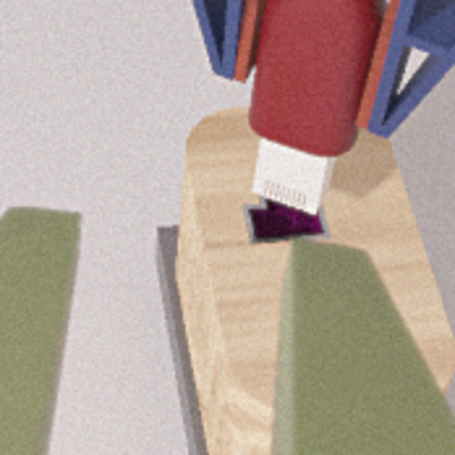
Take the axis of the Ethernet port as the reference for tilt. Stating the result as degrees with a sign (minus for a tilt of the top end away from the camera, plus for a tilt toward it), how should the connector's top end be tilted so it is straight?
+3°

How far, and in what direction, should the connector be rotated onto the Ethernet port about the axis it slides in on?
32 degrees counterclockwise

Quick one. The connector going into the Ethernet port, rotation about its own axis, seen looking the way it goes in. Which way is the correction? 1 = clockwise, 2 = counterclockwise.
2
